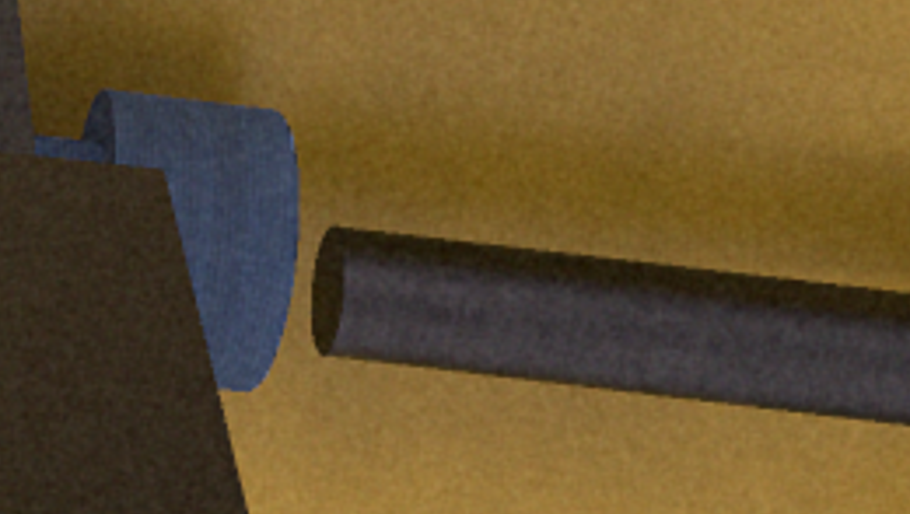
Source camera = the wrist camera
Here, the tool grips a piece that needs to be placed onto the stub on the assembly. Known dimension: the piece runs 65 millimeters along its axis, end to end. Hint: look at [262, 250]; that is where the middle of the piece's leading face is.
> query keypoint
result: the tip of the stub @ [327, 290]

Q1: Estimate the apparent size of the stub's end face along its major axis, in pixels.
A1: 130
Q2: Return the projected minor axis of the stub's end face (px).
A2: 33
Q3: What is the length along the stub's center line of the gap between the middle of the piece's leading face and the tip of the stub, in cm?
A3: 0.4
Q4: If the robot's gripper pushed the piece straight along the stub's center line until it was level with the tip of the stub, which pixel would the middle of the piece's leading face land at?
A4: [330, 258]
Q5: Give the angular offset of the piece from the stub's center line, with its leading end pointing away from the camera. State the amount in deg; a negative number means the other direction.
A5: 1
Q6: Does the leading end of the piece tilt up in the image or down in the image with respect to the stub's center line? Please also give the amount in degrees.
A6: 0°
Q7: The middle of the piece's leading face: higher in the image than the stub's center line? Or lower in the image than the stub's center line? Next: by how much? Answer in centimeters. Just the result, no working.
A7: 0.2 cm higher
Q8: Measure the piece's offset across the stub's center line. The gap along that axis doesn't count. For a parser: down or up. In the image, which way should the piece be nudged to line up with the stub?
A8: down
